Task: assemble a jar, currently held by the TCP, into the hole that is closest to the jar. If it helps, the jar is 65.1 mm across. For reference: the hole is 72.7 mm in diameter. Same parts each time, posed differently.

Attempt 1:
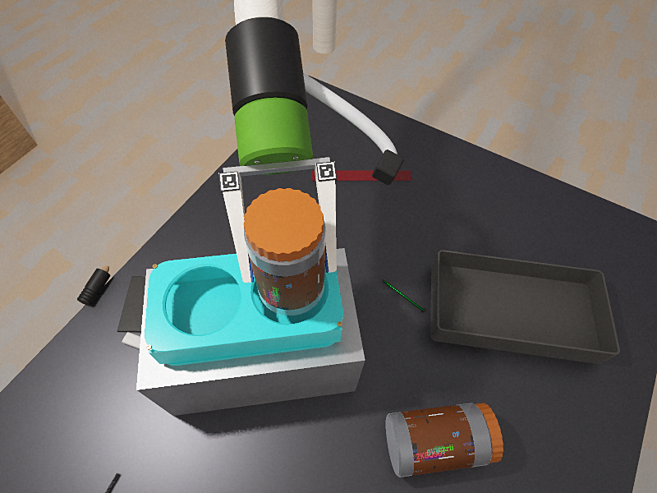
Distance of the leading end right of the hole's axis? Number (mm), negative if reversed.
1.7

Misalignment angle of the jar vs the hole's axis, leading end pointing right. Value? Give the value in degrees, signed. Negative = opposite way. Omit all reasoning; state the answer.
0

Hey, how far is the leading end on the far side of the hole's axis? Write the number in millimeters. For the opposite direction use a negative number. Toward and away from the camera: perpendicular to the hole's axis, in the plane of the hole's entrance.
2.4

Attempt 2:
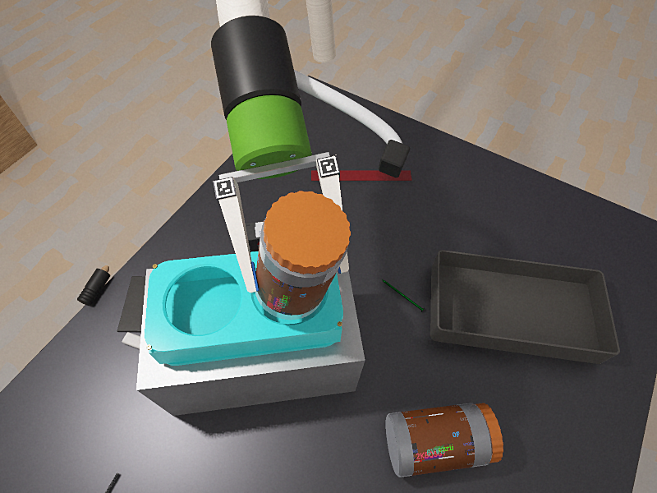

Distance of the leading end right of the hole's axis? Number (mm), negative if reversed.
0.1

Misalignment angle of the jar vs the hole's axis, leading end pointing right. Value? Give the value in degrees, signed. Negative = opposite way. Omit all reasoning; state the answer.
-9

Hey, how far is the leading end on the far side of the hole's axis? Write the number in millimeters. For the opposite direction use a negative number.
-9.3

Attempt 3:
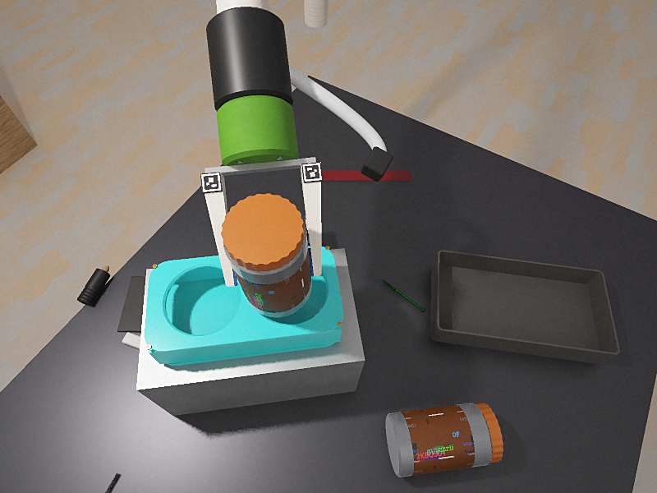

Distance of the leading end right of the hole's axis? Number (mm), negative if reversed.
-10.7

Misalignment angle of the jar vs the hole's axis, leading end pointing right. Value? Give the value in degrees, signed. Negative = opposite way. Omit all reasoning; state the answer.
2

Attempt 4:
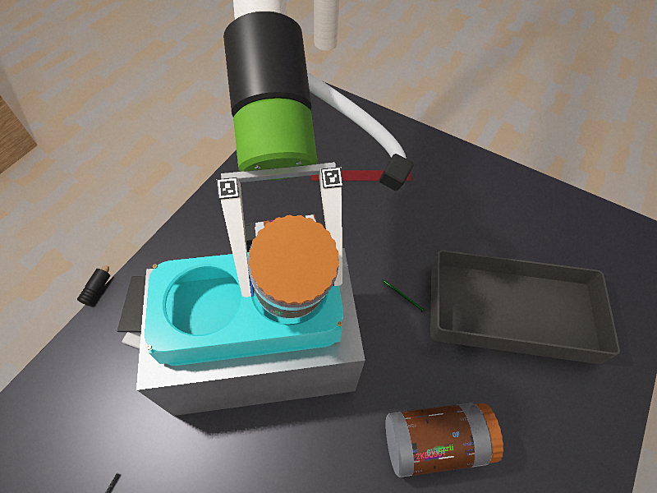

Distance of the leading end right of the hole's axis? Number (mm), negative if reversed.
0.5

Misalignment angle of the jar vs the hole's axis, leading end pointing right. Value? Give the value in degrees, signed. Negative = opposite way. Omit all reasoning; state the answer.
-2

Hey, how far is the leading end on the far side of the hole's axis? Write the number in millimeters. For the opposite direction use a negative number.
-7.3

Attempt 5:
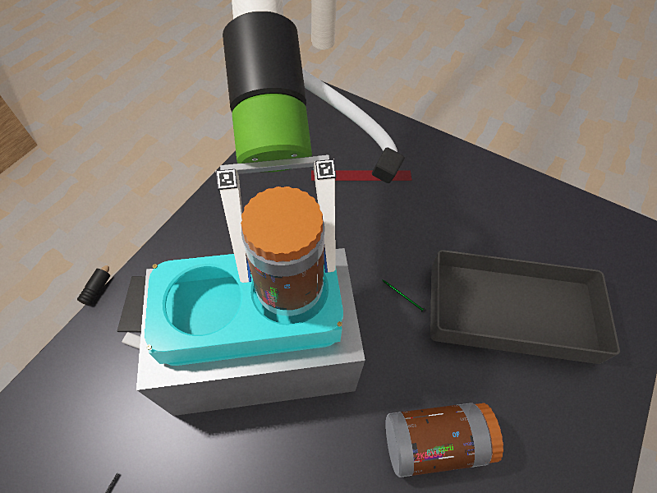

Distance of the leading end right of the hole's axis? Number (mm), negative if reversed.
0.0

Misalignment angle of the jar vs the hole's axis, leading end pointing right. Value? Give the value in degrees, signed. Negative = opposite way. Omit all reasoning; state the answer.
0

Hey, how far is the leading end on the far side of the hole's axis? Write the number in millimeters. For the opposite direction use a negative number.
0.0

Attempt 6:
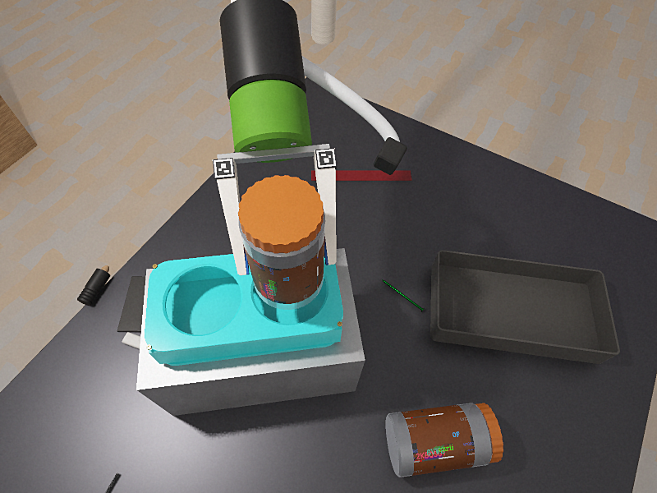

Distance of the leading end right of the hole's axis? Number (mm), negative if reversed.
0.0

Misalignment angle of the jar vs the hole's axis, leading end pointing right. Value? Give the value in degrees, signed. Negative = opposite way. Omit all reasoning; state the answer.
0

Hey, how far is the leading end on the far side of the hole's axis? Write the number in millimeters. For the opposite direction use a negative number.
-0.1

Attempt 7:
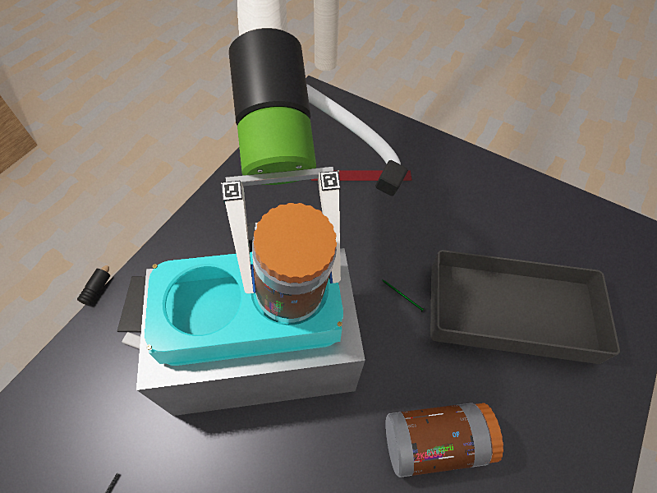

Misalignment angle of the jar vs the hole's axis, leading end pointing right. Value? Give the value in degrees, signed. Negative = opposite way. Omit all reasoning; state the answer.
-4

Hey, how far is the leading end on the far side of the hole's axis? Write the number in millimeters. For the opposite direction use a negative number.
-4.5

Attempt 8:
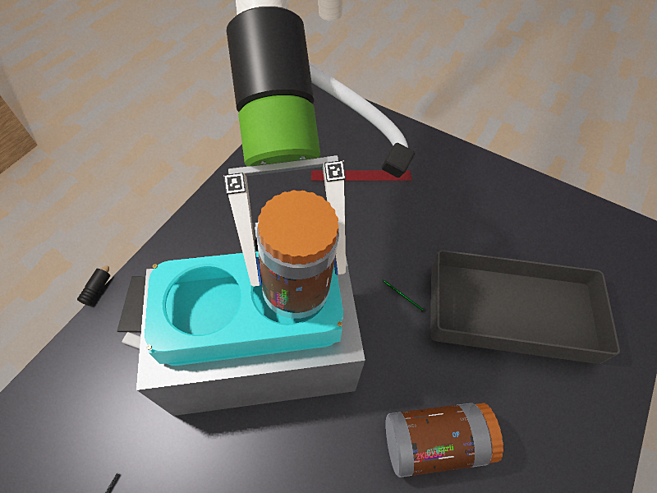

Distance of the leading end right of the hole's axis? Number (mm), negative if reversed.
5.9

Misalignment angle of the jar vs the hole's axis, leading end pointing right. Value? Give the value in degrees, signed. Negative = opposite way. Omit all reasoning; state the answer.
-3

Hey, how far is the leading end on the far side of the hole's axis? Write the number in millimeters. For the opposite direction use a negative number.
-1.7
